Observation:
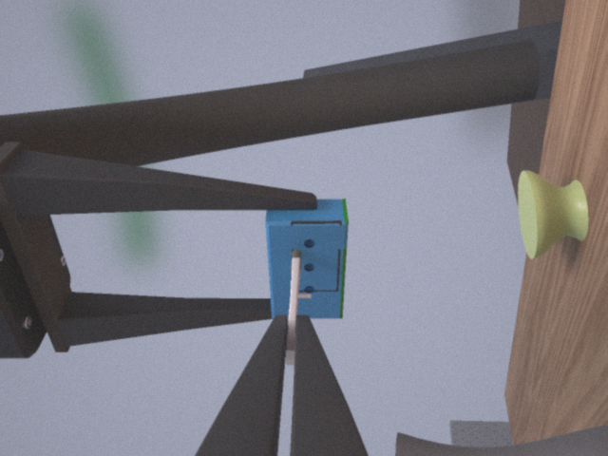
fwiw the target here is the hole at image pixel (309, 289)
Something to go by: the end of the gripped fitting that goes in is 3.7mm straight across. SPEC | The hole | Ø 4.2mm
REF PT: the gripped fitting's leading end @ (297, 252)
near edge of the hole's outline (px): (309, 285)
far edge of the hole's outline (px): (309, 293)
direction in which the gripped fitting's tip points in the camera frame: [0.04, -0.61, 0.79]
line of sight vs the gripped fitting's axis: 41°
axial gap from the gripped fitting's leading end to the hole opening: 0.2 mm
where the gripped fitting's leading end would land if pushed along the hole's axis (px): (297, 252)

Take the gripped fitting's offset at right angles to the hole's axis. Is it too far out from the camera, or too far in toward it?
Too far in toward the camera, 19.5 mm.

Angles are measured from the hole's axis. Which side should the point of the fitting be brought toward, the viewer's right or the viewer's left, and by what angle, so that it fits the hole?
The viewer's left, 2°

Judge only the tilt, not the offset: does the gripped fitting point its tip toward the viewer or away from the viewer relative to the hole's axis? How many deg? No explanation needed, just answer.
1° toward
